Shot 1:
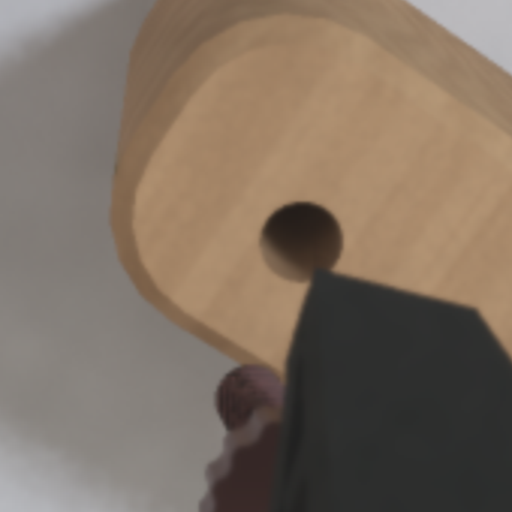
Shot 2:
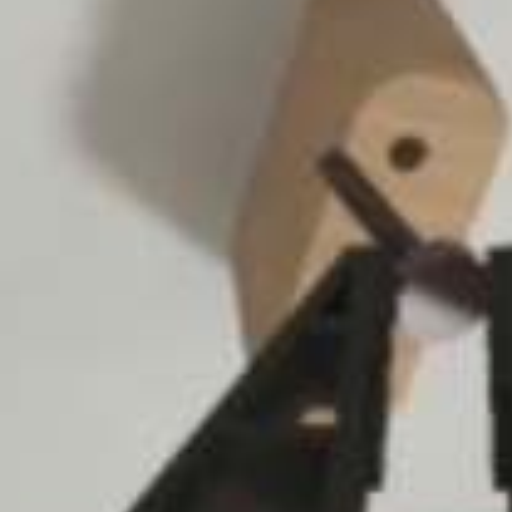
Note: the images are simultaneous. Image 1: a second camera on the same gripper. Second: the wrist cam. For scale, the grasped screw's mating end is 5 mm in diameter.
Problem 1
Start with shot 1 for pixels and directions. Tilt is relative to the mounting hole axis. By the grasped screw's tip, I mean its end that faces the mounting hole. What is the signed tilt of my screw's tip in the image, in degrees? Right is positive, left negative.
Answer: -5°
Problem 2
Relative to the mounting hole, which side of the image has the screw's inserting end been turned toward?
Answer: Left
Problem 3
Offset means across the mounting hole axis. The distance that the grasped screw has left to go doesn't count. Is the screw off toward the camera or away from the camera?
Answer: away from the camera
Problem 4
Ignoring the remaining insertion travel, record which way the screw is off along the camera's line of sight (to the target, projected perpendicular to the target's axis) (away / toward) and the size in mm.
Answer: Away, 9.6 mm
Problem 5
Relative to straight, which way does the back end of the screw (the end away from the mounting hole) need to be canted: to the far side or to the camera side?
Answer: Far side
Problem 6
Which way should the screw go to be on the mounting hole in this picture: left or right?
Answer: right
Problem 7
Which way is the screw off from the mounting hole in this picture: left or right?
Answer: left
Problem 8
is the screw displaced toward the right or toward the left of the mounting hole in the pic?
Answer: toward the left
